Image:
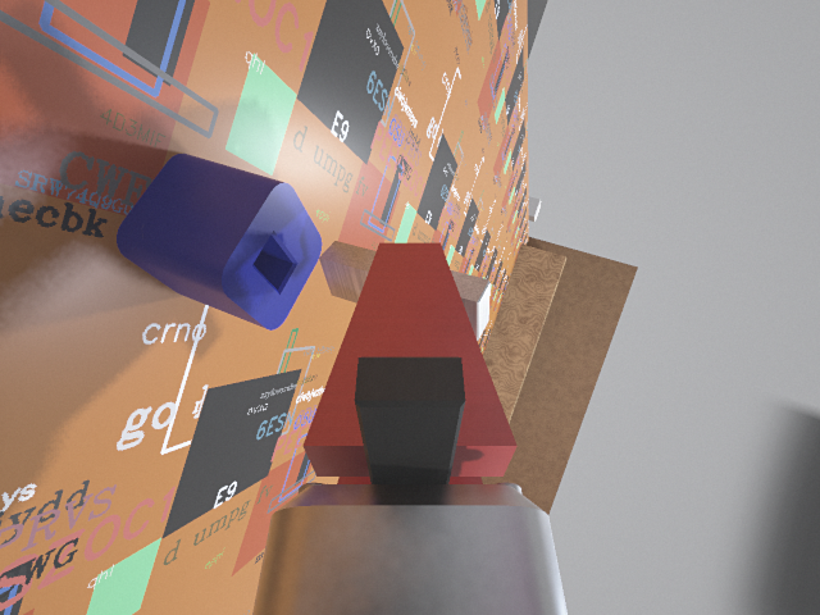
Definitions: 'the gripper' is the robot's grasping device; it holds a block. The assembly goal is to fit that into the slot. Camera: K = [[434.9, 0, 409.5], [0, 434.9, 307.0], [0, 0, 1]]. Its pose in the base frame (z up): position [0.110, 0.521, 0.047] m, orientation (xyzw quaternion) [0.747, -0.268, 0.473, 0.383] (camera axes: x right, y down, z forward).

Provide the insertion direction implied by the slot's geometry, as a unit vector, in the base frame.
[0.00, 0.00, -1.00]
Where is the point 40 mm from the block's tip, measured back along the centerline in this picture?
[462, 305]
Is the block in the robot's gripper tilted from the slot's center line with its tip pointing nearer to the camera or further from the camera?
further
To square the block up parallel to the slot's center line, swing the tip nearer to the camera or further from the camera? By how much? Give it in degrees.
nearer, 8°
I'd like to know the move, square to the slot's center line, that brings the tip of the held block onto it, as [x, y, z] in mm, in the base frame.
[-10.4, 9.2, 0.0]
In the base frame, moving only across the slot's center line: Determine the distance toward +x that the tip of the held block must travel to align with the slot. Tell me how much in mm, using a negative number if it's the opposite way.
-10.4
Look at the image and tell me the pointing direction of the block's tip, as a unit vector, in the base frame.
[0.04, -0.13, -0.99]
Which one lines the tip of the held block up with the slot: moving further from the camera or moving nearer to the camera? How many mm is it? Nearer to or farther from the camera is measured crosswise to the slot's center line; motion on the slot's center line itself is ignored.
nearer, 13.3 mm
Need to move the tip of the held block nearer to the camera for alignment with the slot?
yes
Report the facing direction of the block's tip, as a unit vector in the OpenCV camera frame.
[-0.88, -0.27, 0.39]
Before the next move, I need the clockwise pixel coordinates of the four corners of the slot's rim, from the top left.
[273, 234], [295, 264], [280, 291], [255, 264]
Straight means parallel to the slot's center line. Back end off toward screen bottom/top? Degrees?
Toward screen top, 2°
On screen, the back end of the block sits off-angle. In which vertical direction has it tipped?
Up
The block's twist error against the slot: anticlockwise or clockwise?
The twist error is clockwise.
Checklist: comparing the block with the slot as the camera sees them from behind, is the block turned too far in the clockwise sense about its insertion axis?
Yes
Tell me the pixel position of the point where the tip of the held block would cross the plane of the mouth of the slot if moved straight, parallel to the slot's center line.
[306, 259]
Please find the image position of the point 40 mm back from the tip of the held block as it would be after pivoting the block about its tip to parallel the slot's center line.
[464, 313]
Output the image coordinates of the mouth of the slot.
[276, 264]
